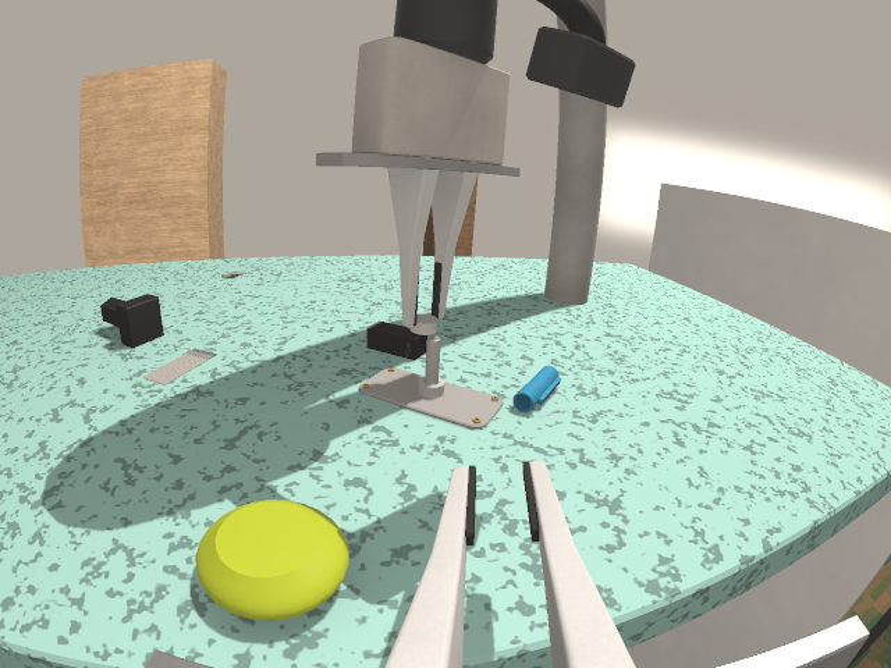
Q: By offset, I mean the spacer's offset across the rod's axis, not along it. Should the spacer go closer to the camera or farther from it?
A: Closer
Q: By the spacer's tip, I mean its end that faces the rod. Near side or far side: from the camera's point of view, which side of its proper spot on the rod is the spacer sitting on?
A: Far side
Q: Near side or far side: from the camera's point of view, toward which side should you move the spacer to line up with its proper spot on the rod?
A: Near side
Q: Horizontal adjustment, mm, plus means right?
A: 6.5 mm
